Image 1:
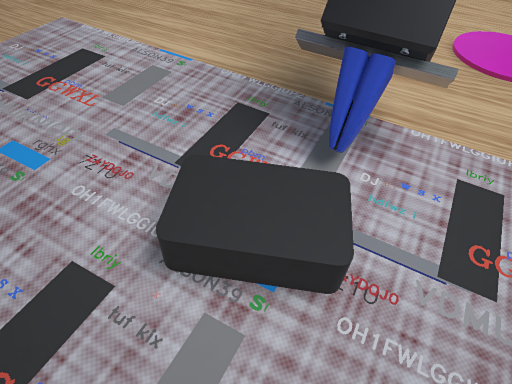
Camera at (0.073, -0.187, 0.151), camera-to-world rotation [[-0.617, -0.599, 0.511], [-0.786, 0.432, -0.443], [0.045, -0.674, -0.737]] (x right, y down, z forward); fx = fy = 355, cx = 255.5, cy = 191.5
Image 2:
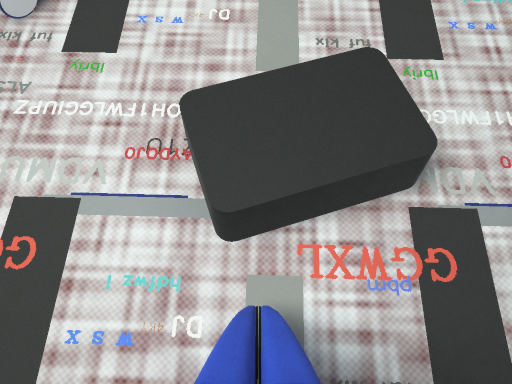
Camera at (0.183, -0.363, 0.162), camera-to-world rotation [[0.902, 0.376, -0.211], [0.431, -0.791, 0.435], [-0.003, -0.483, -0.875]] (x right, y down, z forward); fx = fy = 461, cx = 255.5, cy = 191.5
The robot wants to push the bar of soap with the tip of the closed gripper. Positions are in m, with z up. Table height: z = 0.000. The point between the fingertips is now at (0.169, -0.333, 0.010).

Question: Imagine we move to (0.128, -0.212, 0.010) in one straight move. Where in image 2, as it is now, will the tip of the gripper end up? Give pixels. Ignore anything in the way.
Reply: (289, 47)

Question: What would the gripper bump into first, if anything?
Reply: The bar of soap

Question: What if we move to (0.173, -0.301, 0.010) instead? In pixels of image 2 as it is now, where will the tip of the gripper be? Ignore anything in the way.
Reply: (307, 251)

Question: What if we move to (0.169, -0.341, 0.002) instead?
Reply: (247, 359)

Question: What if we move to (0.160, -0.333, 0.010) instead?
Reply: (234, 318)
